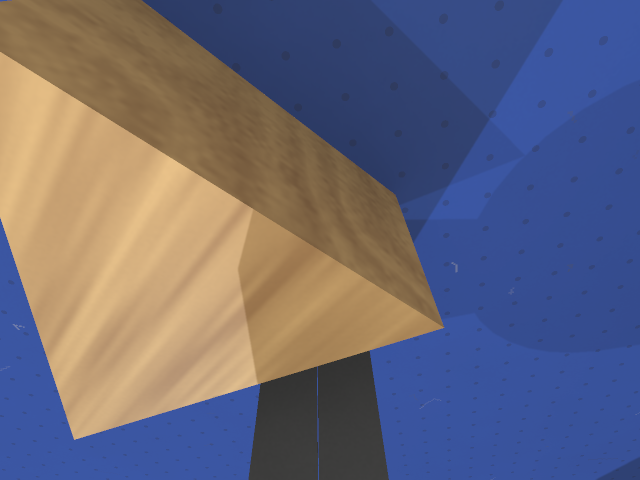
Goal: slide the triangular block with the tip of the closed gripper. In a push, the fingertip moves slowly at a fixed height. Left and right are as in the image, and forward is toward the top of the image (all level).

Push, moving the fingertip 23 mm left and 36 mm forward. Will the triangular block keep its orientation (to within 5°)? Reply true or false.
false

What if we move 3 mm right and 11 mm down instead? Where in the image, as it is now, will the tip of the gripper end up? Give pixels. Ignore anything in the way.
(327, 321)

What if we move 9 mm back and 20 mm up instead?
(318, 441)
